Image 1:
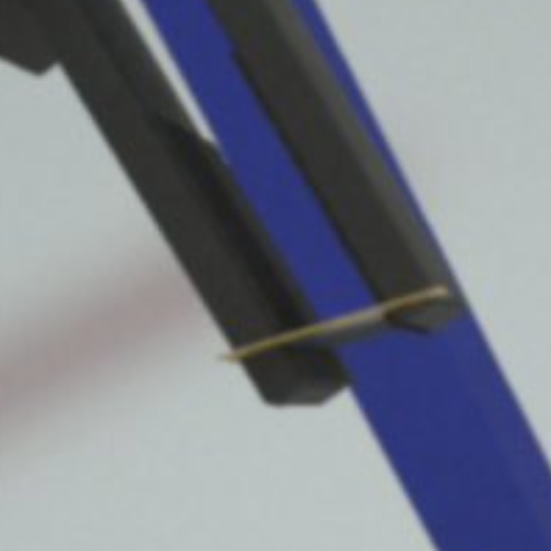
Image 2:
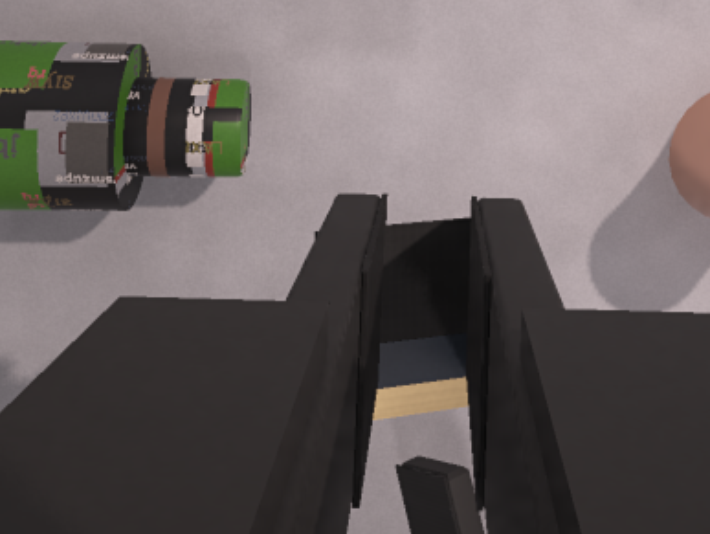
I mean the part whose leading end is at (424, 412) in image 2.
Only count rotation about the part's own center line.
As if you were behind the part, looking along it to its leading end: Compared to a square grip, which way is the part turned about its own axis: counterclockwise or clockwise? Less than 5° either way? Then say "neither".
counterclockwise
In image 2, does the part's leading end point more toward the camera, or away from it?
away
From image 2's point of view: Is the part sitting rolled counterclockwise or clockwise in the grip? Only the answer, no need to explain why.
counterclockwise
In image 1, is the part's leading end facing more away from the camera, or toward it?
toward
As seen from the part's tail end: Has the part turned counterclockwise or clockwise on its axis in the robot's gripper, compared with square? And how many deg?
counterclockwise, 15°
